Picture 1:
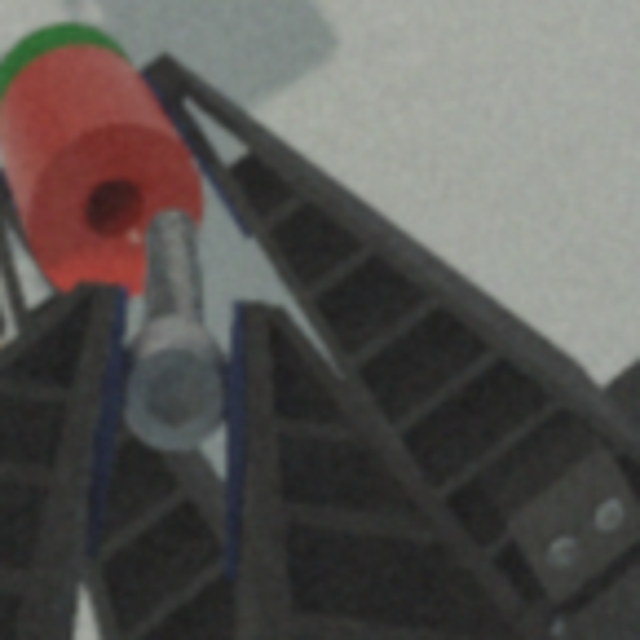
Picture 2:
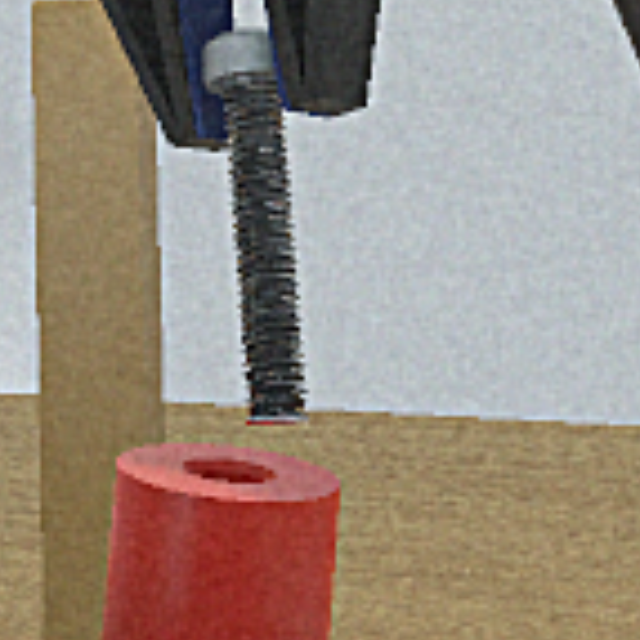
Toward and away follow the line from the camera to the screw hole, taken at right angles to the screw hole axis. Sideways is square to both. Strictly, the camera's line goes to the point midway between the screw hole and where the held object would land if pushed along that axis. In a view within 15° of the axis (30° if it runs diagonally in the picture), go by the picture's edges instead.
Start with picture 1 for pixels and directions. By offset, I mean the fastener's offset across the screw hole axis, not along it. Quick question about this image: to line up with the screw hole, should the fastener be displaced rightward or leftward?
It should be displaced leftward.
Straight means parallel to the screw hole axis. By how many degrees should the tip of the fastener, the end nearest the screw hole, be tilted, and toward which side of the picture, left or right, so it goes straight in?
10° to the left
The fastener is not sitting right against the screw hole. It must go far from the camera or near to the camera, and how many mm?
Near to the camera, by 2.6 mm.
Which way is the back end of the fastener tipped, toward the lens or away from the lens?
Toward the lens
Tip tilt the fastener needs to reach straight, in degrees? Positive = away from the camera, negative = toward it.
-14°
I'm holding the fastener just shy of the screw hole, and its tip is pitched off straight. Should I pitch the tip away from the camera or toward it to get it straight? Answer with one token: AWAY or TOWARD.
TOWARD
